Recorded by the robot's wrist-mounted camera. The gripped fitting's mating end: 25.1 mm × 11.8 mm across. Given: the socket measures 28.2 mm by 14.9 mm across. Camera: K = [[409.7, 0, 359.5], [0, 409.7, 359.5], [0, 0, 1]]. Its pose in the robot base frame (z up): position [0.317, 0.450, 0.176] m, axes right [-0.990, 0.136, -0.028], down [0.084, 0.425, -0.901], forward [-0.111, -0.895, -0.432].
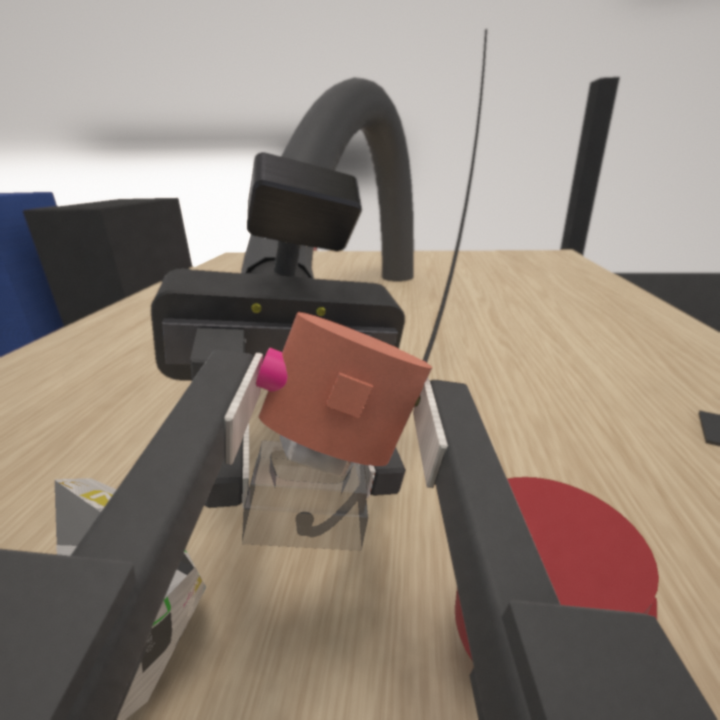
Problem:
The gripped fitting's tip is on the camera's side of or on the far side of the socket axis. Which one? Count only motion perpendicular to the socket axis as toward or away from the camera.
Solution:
camera's side
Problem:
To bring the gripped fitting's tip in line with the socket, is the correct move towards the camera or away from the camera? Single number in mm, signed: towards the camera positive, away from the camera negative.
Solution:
-9.5
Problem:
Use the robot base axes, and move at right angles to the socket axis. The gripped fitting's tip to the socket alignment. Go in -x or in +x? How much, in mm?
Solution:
0.0 mm
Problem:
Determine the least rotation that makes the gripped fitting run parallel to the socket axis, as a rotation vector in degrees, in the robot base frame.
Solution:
[-9, 16, -2]
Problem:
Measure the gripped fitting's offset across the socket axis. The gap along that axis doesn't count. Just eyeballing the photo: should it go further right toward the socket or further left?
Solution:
It should go further left.
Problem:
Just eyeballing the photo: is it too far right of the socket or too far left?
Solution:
It's too far right.
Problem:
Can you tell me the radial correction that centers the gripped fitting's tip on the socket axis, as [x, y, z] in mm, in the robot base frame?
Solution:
[0.0, -9.6, 0.0]
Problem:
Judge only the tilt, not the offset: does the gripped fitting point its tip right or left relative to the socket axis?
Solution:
left
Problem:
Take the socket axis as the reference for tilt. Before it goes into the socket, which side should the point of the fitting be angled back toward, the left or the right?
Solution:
It should be angled back toward the right.
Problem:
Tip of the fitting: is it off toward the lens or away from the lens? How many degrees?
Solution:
Toward the lens, 10.9°
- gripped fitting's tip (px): (316, 459)
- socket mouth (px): (311, 464)
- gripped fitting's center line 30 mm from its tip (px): (353, 370)
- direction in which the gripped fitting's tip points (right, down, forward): [-0.38, 0.90, 0.20]
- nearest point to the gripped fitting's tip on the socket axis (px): (314, 440)
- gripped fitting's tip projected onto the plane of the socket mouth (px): (312, 484)
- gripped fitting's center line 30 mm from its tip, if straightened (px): (327, 371)
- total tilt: 17.9°
